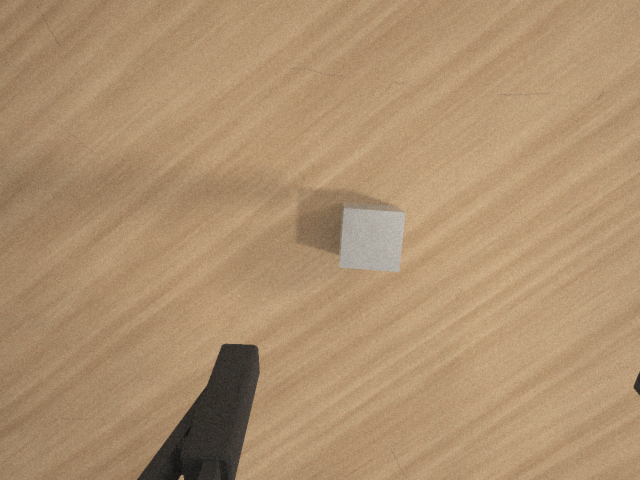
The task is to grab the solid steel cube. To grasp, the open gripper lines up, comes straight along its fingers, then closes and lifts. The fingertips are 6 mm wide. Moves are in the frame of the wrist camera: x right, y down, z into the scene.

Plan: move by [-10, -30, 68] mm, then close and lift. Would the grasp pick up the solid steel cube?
No
